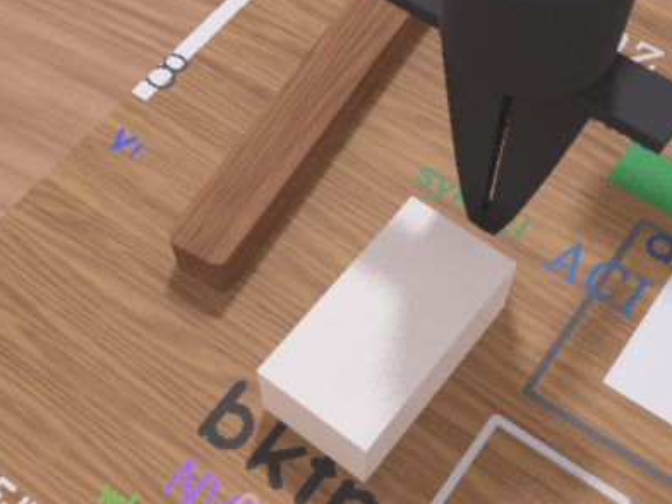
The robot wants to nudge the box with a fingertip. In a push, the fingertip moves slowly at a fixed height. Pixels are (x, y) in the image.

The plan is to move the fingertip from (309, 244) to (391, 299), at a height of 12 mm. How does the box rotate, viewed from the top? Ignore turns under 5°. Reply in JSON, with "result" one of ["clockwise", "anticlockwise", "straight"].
{"result": "clockwise"}
